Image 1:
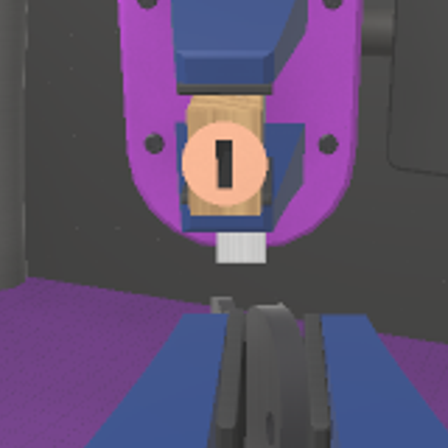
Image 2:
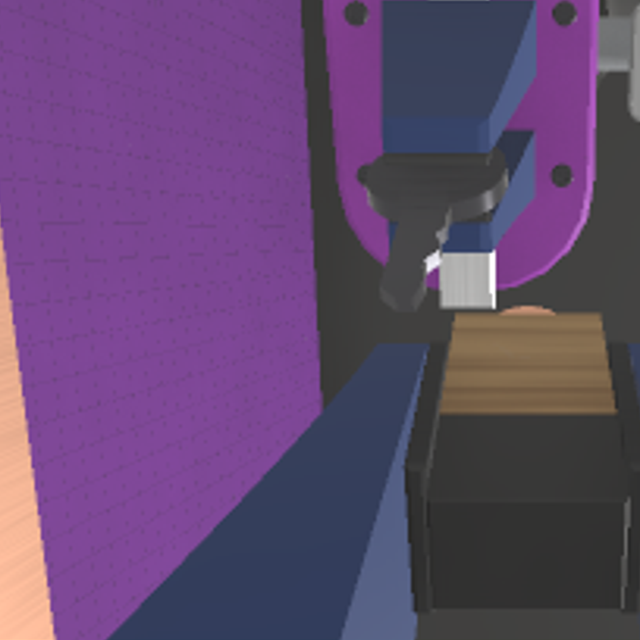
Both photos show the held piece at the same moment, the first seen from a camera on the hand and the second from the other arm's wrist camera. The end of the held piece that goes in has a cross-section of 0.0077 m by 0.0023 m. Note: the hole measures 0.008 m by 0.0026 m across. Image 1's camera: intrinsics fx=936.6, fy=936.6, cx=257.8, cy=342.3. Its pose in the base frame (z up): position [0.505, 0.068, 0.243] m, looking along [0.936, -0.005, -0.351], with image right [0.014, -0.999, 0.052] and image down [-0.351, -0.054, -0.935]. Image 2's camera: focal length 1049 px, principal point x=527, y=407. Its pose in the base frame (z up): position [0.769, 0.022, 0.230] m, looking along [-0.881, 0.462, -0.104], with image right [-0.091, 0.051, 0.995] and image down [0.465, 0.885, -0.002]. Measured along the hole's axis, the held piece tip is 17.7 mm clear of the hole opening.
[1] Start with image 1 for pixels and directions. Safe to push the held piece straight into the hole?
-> Not yet. Tilt the held piece's back end 13 deg left and 6 deg away from the camera, pivoting on its tip. Roll it 3 deg counterclockwise, as seen from its back end. Shift the held piece 0.3 cm left and 1.6 cm toward the camera. Then slide it straight in.

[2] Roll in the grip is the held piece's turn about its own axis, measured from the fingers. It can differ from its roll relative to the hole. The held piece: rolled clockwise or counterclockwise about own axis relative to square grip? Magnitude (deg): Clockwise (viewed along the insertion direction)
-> clockwise, 3 deg
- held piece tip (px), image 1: x=219, y=303
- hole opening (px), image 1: x=224, y=164
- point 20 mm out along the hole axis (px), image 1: x=217, y=201
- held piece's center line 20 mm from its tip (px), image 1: x=245, y=354
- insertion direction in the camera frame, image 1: [0.02, -0.44, 0.90]
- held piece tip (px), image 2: x=404, y=305
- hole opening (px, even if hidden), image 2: x=527, y=359
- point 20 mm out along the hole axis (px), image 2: x=527, y=297
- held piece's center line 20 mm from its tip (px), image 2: x=424, y=227
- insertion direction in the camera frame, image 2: [0.00, 0.46, -0.89]
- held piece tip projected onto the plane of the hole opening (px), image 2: x=389, y=360
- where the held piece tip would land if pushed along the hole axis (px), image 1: x=224, y=261

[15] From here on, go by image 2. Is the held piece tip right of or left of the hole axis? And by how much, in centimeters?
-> left, 1.6 cm
